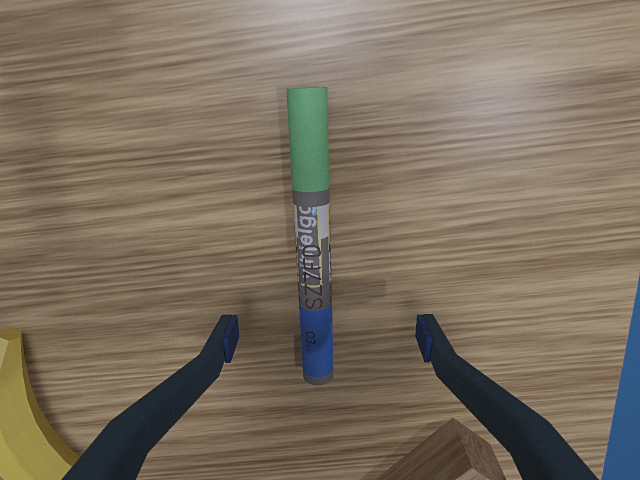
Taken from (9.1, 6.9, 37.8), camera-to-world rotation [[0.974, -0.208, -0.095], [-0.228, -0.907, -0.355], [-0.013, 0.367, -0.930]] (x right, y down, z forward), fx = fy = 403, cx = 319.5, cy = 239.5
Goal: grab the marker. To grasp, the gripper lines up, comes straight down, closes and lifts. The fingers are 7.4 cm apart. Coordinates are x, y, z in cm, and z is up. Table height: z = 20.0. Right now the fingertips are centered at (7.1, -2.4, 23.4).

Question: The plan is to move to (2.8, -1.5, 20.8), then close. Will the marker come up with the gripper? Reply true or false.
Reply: false

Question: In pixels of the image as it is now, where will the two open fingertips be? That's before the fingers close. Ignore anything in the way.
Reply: (160, 296) and (313, 295)

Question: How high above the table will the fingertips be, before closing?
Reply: 0.8 cm

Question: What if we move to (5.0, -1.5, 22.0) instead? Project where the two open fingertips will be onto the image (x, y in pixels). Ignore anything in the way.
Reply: (195, 300) and (360, 299)

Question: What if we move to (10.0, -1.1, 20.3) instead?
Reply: (303, 252) and (460, 252)

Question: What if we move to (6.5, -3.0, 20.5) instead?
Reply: (244, 304) and (394, 304)

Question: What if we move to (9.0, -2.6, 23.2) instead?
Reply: (286, 317) and (462, 317)
